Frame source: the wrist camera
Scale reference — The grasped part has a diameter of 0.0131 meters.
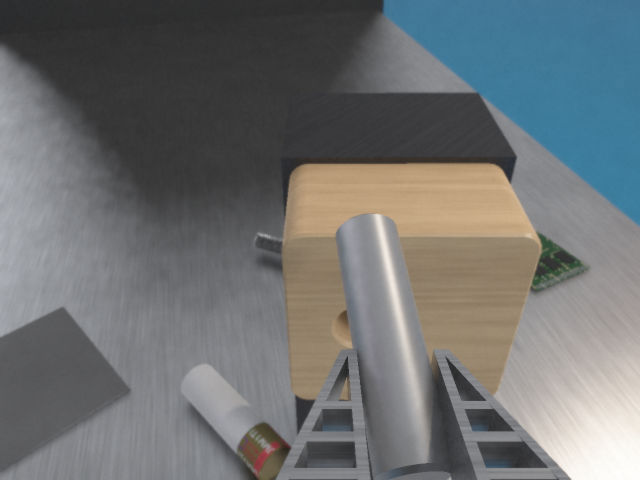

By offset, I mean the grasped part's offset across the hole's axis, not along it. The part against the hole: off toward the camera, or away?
toward the camera
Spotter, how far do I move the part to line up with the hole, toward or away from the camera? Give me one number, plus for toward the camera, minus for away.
-42.9 mm
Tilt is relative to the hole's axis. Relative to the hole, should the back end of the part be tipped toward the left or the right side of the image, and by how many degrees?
Toward the left side, 5 degrees
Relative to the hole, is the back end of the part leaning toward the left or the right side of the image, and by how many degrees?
Toward the right side, 5 degrees
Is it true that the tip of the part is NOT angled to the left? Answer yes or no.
no
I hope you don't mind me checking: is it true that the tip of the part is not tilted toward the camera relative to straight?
No
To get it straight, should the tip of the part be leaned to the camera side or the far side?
Lean it 17° to the far side.
